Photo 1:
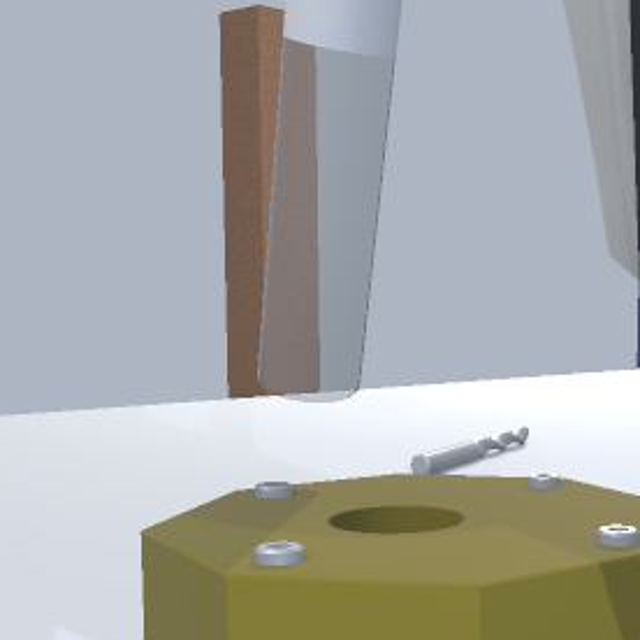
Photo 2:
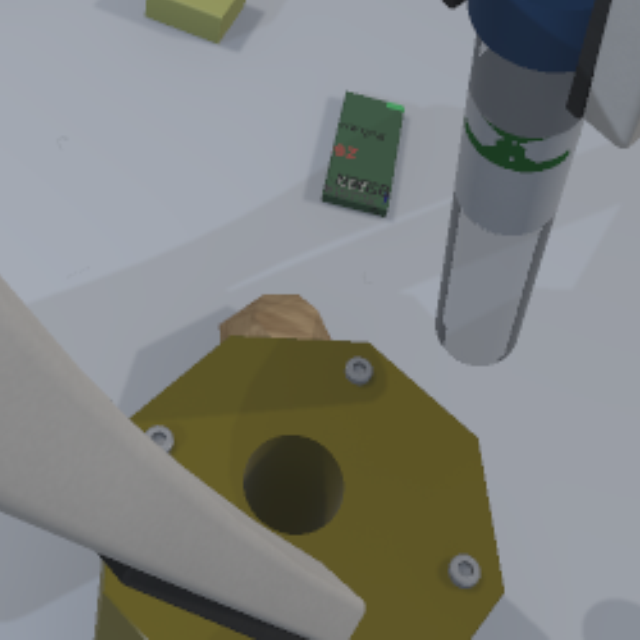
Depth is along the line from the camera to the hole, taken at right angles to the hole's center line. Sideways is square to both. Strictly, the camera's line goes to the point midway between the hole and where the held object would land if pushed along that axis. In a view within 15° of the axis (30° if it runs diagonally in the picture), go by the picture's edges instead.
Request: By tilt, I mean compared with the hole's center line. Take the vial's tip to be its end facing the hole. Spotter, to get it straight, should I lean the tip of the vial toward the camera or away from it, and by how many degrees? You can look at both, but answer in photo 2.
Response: Toward the camera, 15.3°
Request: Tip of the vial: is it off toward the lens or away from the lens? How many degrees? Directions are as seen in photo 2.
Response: Away from the lens, 15.3°
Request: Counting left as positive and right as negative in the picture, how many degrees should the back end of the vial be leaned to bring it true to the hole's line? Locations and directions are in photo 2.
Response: -6.5°
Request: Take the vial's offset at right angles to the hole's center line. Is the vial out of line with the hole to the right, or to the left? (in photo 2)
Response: right
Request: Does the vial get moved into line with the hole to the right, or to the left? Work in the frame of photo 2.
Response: left
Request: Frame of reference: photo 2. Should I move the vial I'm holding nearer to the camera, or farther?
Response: I should move it nearer.
